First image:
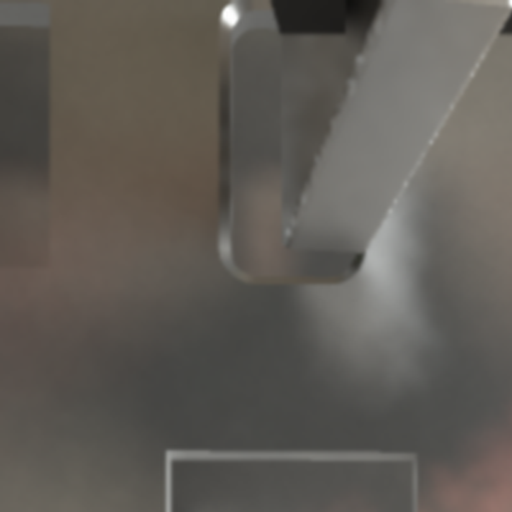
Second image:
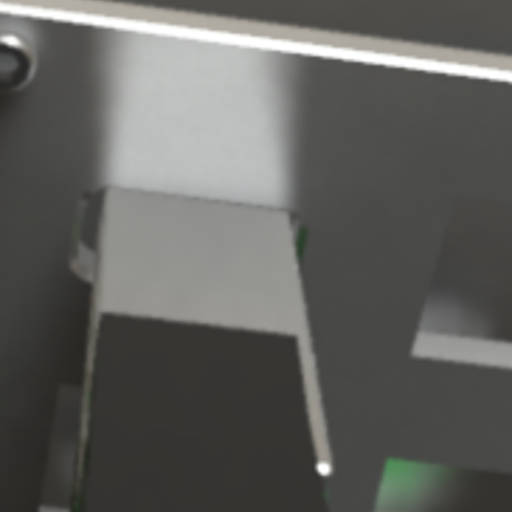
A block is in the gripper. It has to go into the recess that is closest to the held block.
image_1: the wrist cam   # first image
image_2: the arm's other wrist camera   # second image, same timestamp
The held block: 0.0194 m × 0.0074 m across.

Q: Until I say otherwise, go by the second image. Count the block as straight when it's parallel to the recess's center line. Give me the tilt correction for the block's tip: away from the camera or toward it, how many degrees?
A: Toward the camera, 8°

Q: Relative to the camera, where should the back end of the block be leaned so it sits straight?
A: Away from the camera

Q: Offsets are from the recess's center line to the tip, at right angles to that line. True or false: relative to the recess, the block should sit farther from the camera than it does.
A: True

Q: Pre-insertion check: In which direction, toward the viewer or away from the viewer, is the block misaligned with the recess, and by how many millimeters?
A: Toward the viewer, 2.6 mm

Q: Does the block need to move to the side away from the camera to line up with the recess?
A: Yes
